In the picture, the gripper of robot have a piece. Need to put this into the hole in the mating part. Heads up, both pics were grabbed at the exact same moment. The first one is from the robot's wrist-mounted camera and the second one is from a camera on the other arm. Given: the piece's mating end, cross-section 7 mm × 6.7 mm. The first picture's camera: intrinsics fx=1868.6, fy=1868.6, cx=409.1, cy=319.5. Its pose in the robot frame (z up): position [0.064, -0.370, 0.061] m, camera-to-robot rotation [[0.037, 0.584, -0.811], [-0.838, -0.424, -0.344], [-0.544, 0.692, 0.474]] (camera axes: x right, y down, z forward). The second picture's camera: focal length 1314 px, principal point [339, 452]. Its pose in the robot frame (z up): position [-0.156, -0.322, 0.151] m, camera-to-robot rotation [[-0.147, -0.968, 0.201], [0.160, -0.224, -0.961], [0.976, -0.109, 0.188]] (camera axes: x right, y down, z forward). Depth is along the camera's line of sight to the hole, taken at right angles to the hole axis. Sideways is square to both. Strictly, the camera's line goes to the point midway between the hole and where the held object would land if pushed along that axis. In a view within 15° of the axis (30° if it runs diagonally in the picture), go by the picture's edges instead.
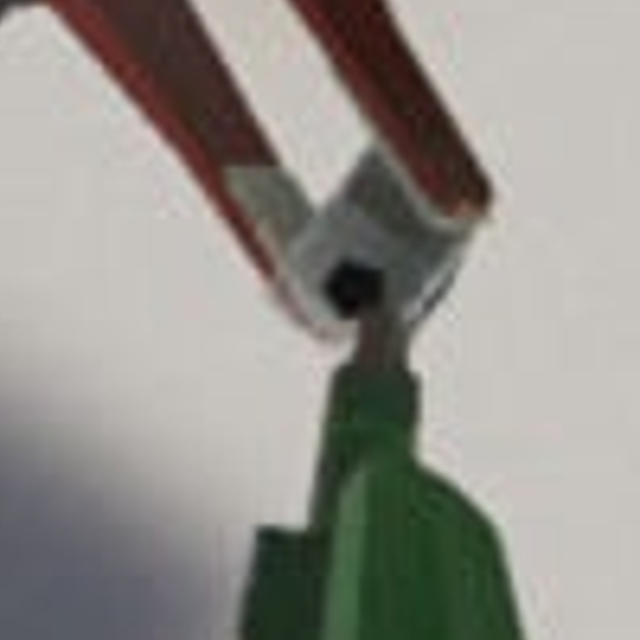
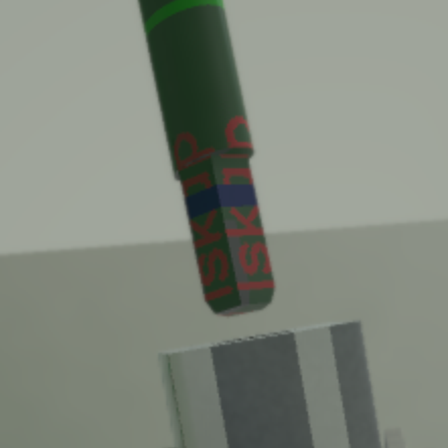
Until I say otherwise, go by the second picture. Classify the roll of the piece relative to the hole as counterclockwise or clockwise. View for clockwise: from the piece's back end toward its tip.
Counterclockwise

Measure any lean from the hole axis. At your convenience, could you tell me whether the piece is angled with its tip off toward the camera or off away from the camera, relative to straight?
Toward

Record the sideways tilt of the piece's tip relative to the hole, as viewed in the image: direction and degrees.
Right, 2°

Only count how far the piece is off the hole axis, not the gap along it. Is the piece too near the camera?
No

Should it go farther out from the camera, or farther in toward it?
Farther in toward the camera, 4.8 mm.
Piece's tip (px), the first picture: [382, 323]
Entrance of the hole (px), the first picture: [355, 290]
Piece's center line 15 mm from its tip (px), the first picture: [375, 384]
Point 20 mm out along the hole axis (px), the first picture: [318, 356]
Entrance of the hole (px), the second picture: [253, 337]
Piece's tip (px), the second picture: [243, 309]
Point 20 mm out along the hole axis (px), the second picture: [216, 124]
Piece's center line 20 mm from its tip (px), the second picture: [202, 112]
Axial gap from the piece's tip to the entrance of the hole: 2.7 mm
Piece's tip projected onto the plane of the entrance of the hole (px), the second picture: [248, 337]
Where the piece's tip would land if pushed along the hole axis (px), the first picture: [386, 314]
